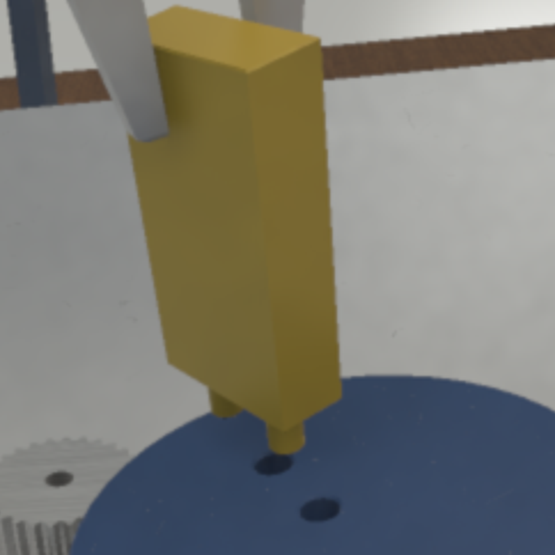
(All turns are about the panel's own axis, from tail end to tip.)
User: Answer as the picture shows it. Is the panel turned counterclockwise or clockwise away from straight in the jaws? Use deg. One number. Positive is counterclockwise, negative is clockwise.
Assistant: 19

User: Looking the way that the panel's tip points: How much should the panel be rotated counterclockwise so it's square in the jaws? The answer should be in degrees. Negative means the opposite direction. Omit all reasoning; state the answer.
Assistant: -19

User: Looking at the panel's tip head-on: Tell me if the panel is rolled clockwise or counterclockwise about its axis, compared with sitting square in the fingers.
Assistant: Clockwise

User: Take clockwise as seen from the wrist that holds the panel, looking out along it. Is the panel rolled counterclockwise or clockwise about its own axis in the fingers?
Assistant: Counterclockwise
